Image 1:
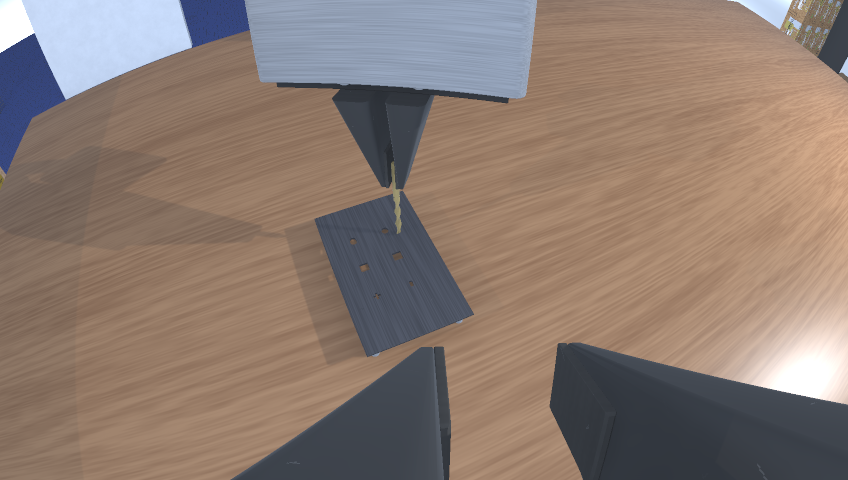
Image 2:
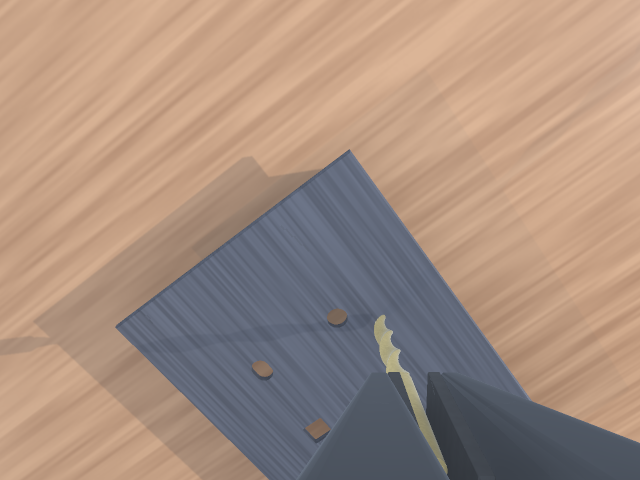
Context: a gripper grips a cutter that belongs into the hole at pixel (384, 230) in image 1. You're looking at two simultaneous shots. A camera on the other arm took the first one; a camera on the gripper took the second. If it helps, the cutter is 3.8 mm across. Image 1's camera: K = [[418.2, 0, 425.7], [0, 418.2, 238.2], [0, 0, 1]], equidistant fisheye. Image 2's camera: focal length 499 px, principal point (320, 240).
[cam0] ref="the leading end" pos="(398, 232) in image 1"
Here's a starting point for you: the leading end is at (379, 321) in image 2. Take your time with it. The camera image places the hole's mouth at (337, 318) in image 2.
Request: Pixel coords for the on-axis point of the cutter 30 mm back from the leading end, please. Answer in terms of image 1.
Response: (396, 193)

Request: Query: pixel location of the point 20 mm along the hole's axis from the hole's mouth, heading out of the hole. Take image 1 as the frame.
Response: (383, 208)

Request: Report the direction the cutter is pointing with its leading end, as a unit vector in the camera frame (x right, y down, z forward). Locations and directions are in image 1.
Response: [0.00, 0.71, 0.70]

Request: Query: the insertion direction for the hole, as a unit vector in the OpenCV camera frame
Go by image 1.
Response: [-0.03, 0.61, 0.79]

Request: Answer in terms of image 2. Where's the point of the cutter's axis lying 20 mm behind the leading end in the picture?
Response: (393, 361)

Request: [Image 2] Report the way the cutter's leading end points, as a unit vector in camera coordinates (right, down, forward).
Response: [0.00, -0.18, 0.98]

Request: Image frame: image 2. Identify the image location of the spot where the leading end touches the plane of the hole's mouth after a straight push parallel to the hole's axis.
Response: (378, 318)

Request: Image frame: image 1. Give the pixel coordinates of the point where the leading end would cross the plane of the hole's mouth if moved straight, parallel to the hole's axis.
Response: (398, 233)

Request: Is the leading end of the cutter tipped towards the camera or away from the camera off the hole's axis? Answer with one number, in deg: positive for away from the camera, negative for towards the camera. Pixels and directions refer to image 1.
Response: -8.0

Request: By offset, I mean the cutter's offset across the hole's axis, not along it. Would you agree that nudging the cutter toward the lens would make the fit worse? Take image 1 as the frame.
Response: Yes

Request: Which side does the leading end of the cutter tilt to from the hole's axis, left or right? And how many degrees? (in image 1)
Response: right, 0.9°
